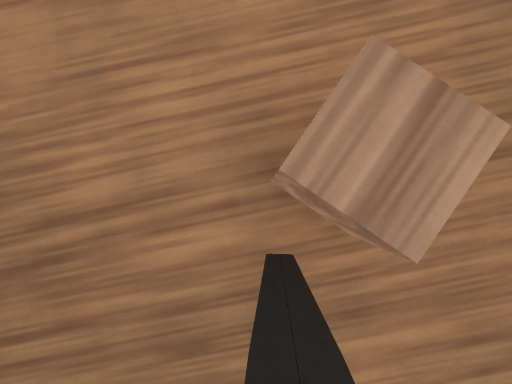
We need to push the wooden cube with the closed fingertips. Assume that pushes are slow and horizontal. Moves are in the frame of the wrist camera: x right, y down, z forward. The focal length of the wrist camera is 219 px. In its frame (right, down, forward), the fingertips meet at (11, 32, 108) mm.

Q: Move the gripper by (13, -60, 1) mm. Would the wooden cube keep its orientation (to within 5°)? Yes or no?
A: No
